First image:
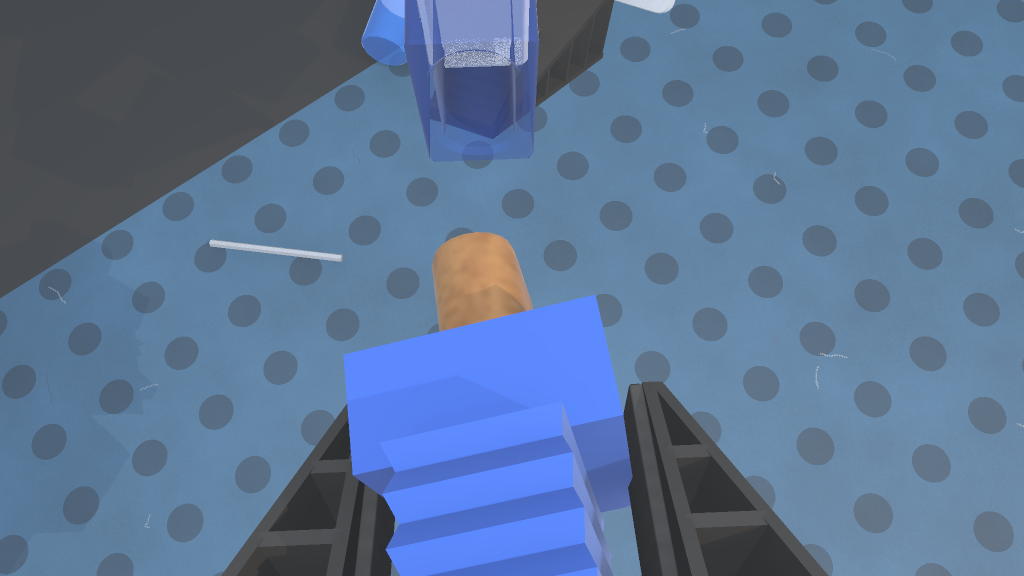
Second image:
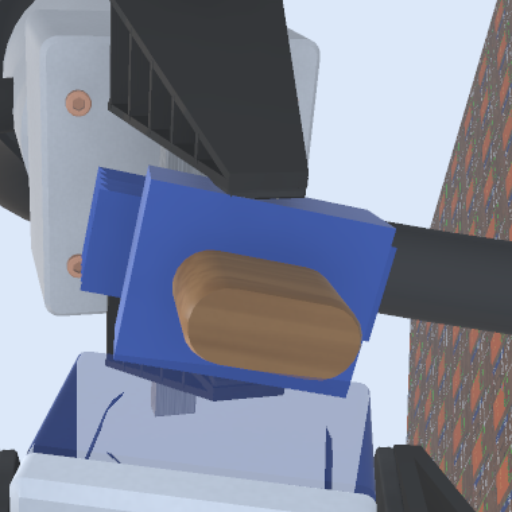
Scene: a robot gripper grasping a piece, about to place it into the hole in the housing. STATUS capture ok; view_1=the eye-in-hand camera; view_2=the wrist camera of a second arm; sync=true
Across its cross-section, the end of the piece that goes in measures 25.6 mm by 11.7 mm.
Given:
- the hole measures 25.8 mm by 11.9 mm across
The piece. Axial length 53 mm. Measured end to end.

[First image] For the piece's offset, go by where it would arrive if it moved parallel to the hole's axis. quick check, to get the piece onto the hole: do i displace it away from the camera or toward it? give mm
toward the camera, 4.9 mm

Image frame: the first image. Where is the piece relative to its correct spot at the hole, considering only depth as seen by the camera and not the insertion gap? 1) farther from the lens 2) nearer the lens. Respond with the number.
1

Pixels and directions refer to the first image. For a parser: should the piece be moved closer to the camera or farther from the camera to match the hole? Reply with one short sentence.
It should be moved closer to the camera.

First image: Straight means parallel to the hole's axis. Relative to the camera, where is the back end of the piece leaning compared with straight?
Toward the camera

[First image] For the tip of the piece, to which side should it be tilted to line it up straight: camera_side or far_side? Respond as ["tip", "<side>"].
["tip", "camera_side"]

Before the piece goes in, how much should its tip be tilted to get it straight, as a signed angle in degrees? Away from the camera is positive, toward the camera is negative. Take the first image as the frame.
-14°

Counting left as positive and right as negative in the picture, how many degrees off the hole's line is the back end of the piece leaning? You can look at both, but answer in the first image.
-6°

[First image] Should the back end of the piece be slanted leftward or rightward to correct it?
It should be slanted leftward.

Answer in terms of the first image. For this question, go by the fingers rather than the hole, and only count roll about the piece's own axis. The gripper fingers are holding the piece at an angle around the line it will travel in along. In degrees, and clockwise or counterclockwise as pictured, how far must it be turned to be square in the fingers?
10 degrees, clockwise

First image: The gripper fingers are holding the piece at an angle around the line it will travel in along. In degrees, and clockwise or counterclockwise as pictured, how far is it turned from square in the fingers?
10 degrees, counterclockwise

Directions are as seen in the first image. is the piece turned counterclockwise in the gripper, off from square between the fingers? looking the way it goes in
yes

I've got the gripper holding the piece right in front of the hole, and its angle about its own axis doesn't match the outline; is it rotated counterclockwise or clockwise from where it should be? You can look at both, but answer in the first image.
It's rotated 9° counterclockwise from where it should be.

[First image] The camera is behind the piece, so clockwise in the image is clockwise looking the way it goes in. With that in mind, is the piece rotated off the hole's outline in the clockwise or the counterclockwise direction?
It's rotated off in the counterclockwise direction.
